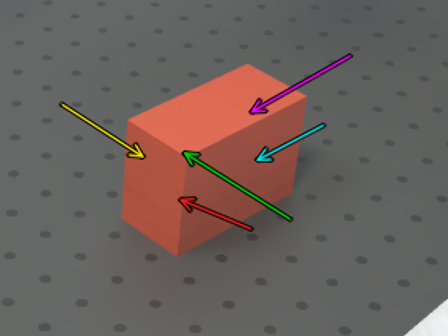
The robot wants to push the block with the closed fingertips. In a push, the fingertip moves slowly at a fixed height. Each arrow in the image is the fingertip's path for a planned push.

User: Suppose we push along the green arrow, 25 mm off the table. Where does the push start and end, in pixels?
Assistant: From (290, 219) to (184, 153)

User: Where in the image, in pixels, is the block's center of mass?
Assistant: (213, 158)

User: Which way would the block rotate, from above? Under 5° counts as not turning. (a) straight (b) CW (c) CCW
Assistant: b
